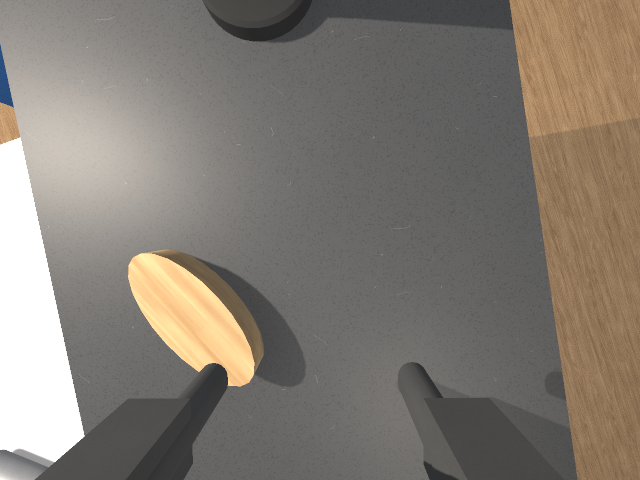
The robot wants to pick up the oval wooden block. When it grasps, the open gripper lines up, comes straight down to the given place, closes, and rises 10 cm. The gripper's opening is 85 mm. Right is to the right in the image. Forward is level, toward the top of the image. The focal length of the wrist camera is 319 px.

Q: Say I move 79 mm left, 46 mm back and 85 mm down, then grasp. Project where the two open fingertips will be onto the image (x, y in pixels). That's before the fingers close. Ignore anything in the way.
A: [163, 383] and [270, 382]

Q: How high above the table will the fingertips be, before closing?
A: 17 mm

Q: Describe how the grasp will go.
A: A finger catches its edge, and pushes it aside.

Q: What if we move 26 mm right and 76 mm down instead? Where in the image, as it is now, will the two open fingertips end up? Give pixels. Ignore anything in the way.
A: [295, 329] and [410, 328]

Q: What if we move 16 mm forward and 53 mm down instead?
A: [252, 317] and [381, 316]

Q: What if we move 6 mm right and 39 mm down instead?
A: [257, 349] and [393, 348]

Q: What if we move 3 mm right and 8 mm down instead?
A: [237, 371] and [399, 371]

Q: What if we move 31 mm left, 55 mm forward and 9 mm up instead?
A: [154, 273] and [335, 270]

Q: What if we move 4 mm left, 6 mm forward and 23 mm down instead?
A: [233, 349] and [381, 348]

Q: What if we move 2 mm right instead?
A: [232, 379] and [401, 379]

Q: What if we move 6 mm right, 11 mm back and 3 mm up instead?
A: [237, 403] and [410, 403]
